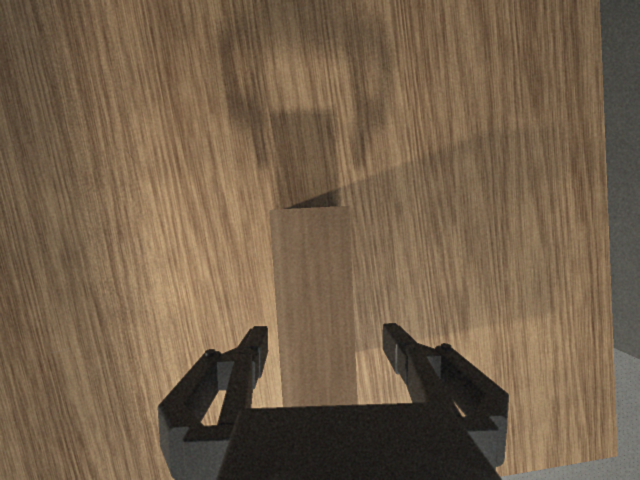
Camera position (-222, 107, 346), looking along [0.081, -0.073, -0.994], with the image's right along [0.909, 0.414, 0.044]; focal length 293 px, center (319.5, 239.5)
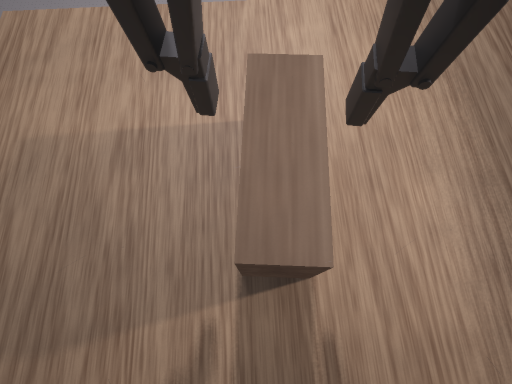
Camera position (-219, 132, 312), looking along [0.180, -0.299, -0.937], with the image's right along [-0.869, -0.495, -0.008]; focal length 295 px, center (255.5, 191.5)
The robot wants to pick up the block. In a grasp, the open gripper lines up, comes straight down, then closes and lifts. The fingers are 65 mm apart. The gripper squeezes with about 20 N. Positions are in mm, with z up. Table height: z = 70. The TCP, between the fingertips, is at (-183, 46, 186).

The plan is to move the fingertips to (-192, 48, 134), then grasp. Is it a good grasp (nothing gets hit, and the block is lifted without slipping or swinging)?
Yes.

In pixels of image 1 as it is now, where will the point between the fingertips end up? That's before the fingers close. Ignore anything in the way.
(311, 301)

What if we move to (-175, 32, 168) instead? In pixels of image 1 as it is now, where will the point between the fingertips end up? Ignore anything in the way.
(327, 350)

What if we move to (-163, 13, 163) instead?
(331, 378)

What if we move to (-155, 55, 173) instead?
(372, 333)
